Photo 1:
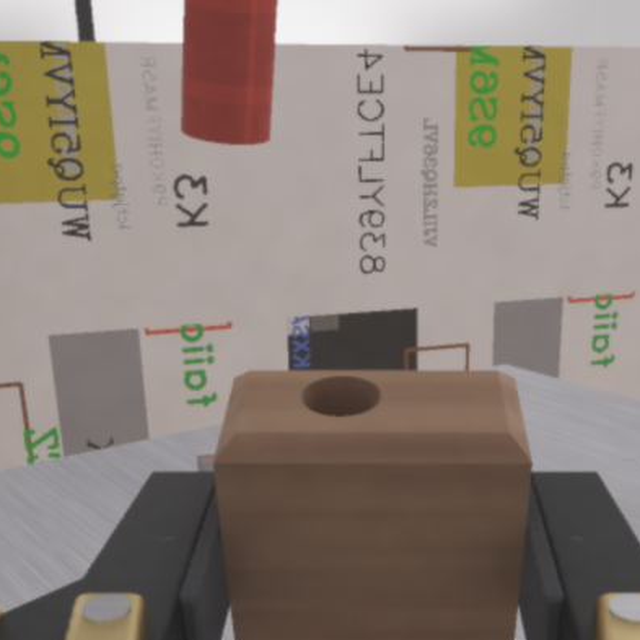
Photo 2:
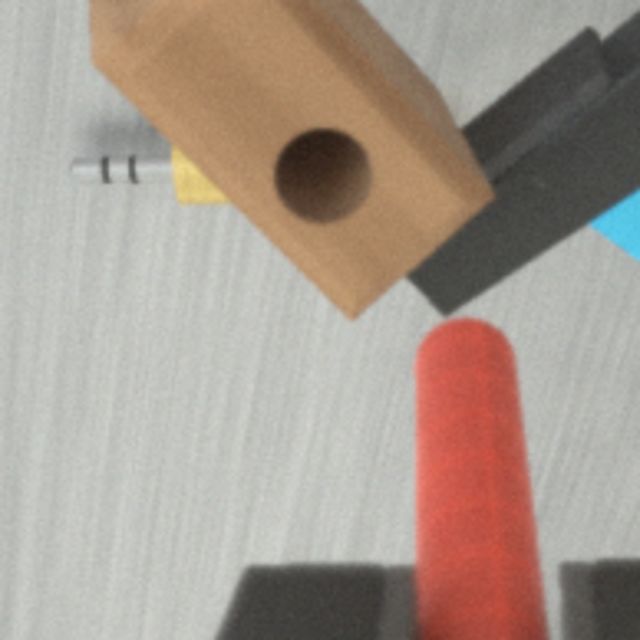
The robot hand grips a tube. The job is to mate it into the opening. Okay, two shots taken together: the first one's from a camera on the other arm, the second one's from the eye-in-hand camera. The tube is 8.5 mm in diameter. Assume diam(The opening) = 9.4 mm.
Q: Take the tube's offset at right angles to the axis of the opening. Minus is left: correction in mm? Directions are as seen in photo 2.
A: -6.0 mm

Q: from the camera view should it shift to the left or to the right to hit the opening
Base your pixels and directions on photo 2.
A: to the left

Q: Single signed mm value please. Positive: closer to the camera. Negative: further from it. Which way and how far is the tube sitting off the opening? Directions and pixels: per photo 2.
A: -8.6

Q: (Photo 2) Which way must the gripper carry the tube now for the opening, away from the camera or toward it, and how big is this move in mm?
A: Toward the camera, 8.6 mm.

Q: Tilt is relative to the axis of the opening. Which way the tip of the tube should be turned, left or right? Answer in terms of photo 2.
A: It should be turned to the left.

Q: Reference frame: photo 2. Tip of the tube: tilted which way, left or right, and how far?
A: 7° to the right

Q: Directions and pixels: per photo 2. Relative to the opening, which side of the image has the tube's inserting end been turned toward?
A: Right

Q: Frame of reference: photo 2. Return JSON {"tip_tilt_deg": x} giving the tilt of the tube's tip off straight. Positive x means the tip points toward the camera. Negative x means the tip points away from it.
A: {"tip_tilt_deg": -5}

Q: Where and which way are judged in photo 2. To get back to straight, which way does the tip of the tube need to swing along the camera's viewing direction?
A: Toward the camera
